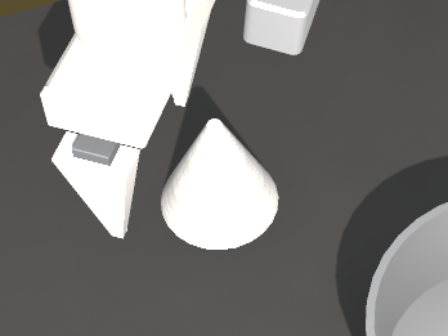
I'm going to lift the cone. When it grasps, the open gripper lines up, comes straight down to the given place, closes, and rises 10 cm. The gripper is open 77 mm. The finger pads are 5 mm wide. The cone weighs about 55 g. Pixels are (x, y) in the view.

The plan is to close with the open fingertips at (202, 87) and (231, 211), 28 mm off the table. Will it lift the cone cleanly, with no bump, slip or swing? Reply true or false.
true
